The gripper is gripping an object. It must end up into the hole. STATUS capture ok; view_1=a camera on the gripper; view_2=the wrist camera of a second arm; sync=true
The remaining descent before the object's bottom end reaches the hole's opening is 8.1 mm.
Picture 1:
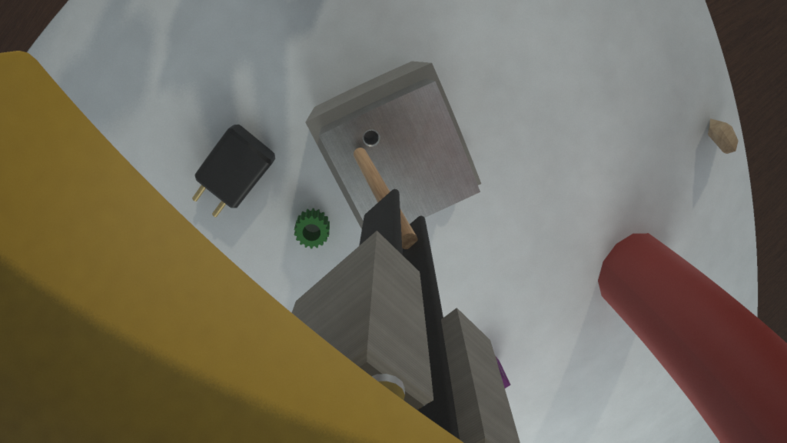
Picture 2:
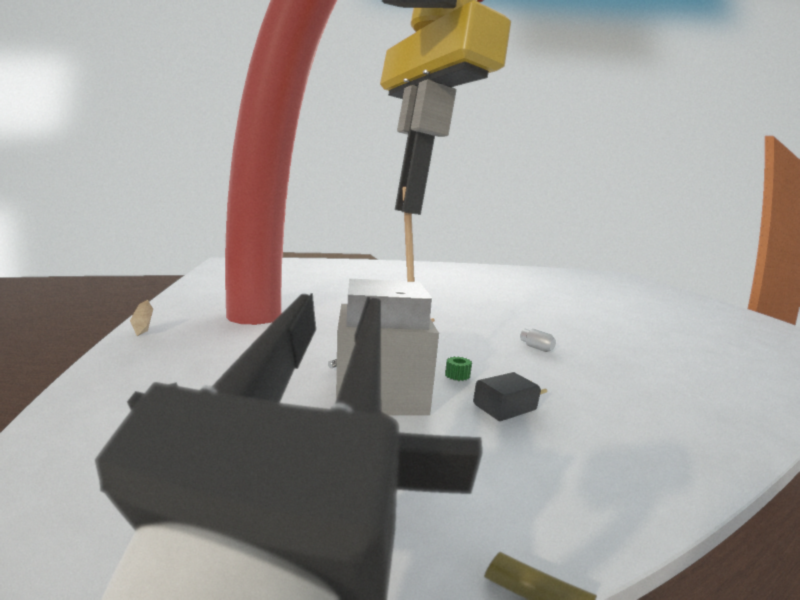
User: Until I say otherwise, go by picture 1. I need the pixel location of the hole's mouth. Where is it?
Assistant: [371, 138]
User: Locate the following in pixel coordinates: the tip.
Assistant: [359, 153]
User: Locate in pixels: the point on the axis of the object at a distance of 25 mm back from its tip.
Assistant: [372, 176]
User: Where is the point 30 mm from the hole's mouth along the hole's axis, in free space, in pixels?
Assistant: [375, 151]
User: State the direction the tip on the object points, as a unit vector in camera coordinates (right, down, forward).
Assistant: [-0.26, -0.53, 0.81]
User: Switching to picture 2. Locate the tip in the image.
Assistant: [410, 282]
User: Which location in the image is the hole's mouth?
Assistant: [400, 293]
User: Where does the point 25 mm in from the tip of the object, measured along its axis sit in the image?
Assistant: [409, 249]
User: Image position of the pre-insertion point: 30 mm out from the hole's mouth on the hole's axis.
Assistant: [403, 253]
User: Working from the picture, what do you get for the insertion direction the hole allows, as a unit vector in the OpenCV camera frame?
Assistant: [-0.07, 0.97, 0.23]
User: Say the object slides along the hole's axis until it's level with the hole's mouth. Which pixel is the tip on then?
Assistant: [410, 292]
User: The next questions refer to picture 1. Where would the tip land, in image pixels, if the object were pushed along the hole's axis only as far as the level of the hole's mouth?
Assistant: [359, 150]
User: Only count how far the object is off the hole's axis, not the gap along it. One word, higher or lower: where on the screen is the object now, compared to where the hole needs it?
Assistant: lower
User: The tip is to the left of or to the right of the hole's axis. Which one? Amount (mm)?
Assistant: 5.9 mm left
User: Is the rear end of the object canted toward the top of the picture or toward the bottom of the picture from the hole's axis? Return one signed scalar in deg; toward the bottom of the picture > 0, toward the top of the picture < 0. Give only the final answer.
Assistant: +9.6
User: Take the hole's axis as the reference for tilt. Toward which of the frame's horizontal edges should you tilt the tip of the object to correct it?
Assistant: Toward the bottom edge
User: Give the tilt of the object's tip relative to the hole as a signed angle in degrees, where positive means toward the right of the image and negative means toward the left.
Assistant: -10.0°
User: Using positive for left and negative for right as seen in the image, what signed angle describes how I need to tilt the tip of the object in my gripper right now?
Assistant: -10.0°
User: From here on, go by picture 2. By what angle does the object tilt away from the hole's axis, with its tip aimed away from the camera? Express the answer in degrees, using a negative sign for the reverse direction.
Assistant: -12.2
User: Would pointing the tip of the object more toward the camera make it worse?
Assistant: Yes
